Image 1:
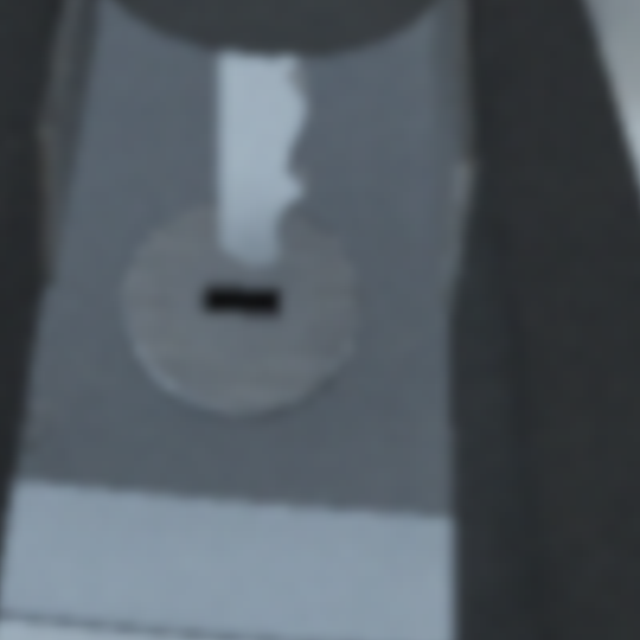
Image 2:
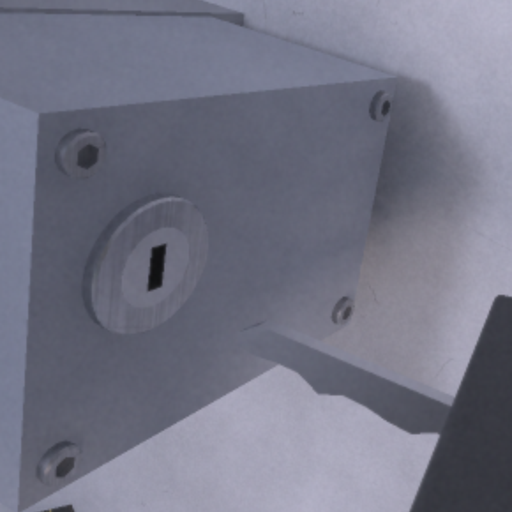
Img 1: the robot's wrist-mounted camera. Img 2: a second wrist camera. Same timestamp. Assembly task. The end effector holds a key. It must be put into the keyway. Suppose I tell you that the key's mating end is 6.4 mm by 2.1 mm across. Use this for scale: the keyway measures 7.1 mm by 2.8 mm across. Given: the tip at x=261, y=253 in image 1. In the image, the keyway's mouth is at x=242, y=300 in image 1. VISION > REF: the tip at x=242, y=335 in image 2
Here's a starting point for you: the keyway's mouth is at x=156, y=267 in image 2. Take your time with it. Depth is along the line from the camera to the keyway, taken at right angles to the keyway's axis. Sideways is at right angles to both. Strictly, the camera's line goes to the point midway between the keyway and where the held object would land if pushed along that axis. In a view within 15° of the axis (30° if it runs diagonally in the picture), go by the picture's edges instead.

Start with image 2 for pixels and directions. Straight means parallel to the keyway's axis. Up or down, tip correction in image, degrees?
Up 2°
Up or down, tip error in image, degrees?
Down 2°
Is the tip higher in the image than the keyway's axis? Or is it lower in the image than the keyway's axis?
lower
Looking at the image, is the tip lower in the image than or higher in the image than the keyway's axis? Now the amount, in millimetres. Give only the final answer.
3 mm lower
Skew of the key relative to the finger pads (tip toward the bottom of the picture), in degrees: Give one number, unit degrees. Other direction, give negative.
1
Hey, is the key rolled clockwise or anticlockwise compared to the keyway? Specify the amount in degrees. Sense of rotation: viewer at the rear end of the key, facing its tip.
1° anticlockwise
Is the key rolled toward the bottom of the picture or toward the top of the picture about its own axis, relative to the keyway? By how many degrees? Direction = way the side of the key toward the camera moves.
1° down
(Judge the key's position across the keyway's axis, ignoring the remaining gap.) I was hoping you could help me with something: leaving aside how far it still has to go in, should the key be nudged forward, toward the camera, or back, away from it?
back
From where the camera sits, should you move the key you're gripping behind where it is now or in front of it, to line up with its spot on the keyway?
Behind
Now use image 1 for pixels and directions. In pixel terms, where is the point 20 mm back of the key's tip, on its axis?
x=264, y=133
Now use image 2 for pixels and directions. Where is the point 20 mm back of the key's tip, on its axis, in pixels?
x=371, y=390
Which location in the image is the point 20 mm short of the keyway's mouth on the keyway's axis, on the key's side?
x=266, y=318
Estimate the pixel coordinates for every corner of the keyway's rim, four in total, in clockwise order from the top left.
x=151, y=247, x=166, y=242, x=161, y=286, x=146, y=292
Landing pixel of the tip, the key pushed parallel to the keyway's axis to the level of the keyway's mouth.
x=134, y=284
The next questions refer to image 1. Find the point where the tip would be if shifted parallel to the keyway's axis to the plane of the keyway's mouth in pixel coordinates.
x=255, y=340
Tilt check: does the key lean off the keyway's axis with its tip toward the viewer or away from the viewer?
toward
